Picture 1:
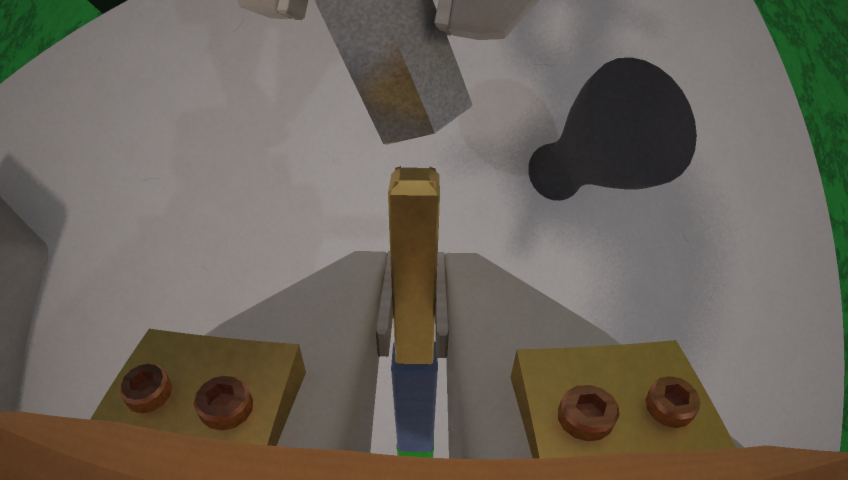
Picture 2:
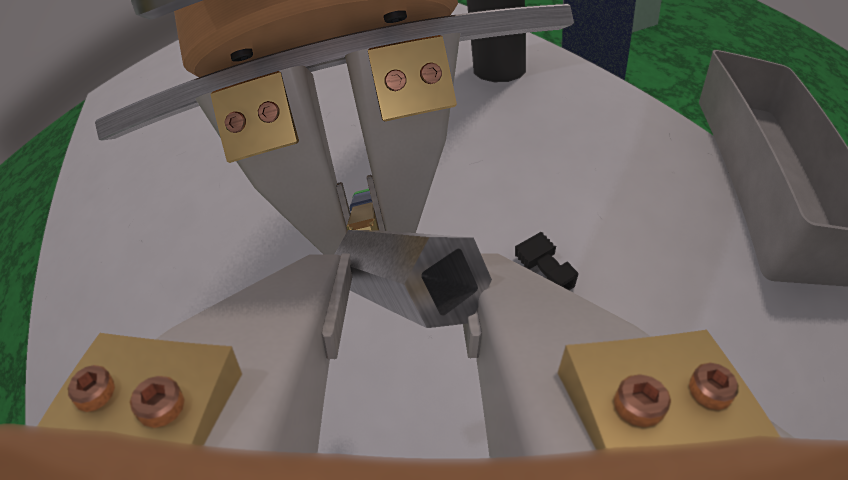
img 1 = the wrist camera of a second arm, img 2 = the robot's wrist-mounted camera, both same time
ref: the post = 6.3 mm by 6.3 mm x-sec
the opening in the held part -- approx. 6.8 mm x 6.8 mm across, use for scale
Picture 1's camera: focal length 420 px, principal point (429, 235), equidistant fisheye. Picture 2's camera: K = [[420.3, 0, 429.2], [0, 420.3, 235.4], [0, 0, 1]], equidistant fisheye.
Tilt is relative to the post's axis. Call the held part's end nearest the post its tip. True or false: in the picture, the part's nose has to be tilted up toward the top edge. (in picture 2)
True

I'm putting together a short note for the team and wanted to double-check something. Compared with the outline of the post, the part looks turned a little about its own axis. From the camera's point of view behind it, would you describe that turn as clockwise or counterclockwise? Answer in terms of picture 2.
Counterclockwise

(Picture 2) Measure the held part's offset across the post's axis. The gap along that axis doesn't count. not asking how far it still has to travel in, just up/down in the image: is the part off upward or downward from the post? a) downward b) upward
a

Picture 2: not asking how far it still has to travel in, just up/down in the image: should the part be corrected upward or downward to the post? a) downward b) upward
b

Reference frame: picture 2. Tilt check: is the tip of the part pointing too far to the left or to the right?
left

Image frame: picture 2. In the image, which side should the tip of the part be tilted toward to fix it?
Right

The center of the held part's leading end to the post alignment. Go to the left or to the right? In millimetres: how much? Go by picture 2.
Right, 0.2 mm

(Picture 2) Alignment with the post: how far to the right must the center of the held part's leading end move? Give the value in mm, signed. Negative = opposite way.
0.2
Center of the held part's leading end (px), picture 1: (423, 118)
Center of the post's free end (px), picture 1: (414, 173)
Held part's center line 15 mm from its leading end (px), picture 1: (376, 8)
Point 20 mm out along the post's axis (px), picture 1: (416, 11)
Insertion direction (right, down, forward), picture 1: [-0.02, 0.83, 0.56]
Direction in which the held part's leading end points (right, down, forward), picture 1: [0.36, 0.75, 0.56]
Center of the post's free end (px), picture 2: (363, 236)
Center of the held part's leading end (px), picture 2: (363, 259)
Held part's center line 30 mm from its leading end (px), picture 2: (440, 279)
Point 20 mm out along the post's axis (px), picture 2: (362, 259)
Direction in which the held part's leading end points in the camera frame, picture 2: [-0.49, -0.04, 0.87]
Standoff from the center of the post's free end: 6.3 mm
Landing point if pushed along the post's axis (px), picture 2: (363, 252)
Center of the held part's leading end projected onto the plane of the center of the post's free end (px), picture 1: (422, 163)

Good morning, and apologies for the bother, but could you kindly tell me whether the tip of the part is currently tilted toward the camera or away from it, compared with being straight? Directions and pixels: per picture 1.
Away

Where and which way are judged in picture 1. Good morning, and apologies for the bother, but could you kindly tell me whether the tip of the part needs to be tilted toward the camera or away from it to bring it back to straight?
Toward
